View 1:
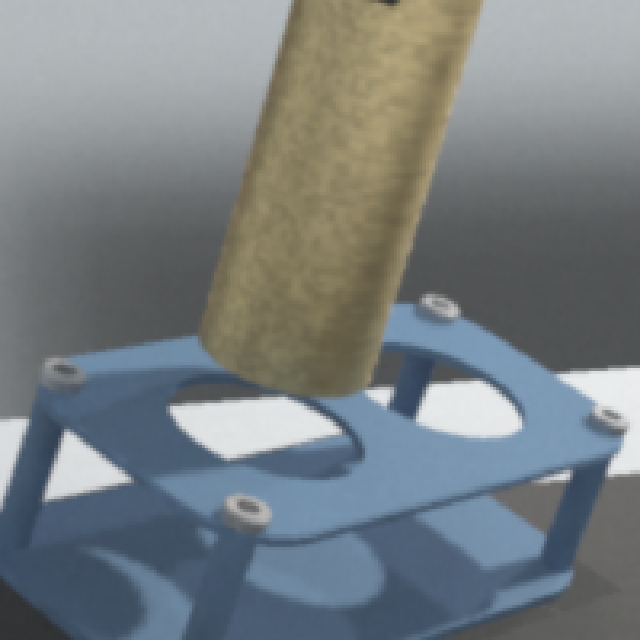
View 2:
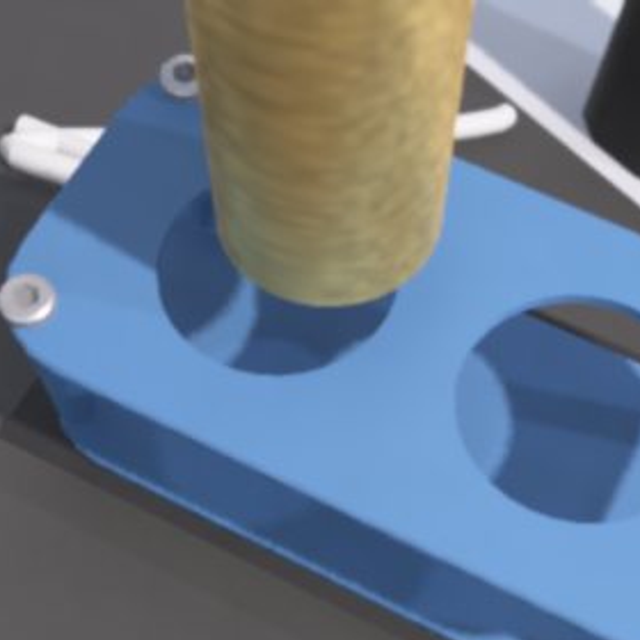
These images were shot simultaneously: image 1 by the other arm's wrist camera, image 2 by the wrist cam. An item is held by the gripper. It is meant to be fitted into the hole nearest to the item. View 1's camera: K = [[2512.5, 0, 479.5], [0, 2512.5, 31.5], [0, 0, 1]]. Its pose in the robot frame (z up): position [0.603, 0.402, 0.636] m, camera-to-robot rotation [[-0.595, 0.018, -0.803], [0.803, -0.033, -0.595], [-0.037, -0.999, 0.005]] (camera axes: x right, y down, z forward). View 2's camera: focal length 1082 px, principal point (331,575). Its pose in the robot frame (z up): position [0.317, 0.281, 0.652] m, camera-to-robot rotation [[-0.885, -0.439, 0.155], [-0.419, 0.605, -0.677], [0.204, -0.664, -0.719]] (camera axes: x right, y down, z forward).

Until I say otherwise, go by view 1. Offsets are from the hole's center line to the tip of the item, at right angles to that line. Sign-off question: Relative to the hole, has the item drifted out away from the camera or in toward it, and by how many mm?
Out away from the camera, 5.8 mm
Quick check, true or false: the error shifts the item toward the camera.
False
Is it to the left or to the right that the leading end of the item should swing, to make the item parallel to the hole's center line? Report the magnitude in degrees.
3 deg left
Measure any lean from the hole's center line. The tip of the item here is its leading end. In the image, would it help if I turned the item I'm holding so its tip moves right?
No
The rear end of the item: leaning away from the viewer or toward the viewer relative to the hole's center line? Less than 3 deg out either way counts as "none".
none
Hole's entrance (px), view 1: (267,425)
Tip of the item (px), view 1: (285,356)
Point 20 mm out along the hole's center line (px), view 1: (313,290)
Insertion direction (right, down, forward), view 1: [-0.32, 0.91, 0.26]
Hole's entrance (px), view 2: (278,267)
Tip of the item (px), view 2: (328,212)
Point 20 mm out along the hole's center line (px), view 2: (267,139)
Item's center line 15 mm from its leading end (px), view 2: (329,99)
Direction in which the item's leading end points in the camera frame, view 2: [0.00, 0.37, 0.93]
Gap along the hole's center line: 7.6 mm
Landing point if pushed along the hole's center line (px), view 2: (329,256)
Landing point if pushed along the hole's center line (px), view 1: (267,405)
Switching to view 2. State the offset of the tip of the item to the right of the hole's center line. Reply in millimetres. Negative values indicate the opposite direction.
5.7
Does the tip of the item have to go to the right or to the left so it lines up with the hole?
Left
